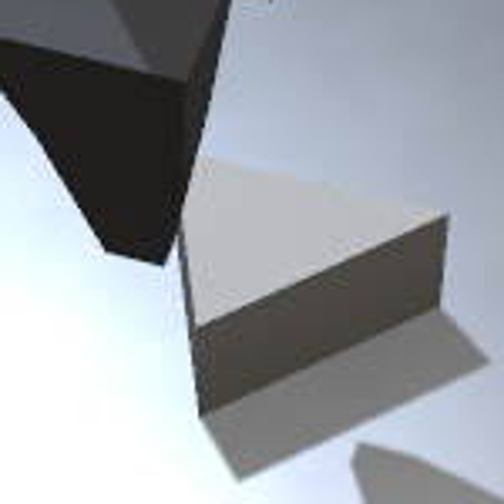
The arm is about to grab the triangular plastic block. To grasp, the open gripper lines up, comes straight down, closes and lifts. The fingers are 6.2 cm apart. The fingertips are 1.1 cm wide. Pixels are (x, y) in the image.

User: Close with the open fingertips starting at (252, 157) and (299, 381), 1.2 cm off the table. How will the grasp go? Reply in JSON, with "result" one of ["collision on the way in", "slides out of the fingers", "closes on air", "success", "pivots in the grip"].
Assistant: {"result": "success"}
